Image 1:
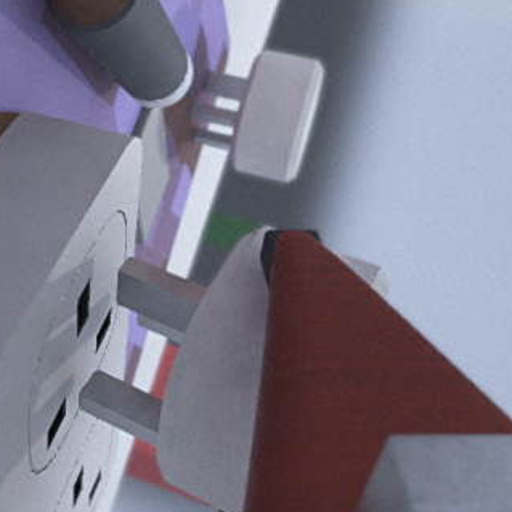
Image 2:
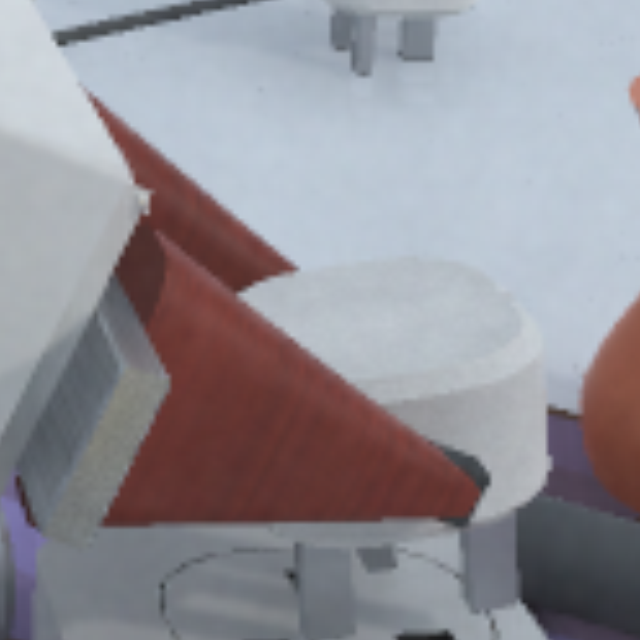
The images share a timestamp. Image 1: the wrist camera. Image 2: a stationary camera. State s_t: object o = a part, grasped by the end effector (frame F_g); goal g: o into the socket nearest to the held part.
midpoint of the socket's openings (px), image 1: [82, 338]
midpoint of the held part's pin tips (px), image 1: [118, 309]
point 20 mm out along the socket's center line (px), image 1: [198, 377]
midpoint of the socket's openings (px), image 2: [326, 612]
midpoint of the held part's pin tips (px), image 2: [389, 585]
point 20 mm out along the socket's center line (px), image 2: [337, 476]
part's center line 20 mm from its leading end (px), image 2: [381, 451]
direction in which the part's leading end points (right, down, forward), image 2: [0.07, 0.94, 0.34]
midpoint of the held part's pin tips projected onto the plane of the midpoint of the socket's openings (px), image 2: [387, 608]
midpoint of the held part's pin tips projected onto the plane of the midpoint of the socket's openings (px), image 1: [100, 303]
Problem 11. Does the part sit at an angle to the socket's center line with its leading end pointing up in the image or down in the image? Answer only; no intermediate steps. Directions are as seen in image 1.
up
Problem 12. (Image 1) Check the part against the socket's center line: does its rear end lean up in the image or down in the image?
down
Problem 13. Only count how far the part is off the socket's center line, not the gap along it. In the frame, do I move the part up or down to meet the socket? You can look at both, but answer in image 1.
down
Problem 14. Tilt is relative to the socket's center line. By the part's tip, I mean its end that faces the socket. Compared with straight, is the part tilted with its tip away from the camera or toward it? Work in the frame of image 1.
It's tilted with its tip away from the camera.
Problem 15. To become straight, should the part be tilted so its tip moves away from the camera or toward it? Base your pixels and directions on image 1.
It should be tilted so its tip moves toward the camera.
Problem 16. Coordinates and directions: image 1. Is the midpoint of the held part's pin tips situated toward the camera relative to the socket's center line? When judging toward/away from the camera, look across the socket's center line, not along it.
no
